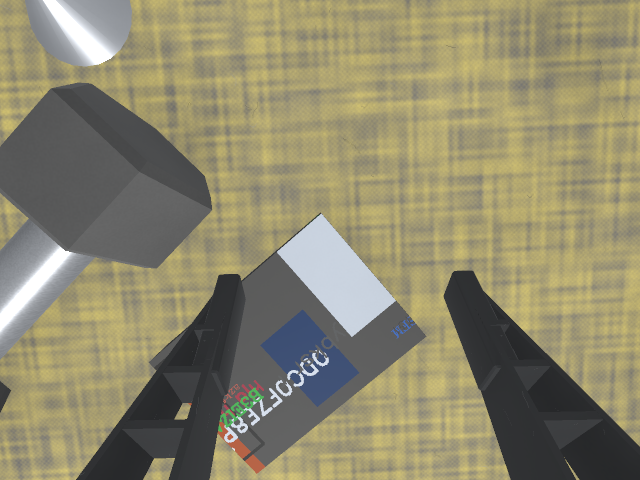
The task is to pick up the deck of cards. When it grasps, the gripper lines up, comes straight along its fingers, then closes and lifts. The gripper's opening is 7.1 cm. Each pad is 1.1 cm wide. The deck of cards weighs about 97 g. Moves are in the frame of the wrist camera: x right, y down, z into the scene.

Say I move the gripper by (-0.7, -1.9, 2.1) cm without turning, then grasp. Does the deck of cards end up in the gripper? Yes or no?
No

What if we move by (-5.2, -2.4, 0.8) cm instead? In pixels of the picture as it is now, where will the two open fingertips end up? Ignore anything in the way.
(110, 219) and (301, 217)

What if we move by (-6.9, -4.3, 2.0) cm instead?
(85, 173) and (259, 171)
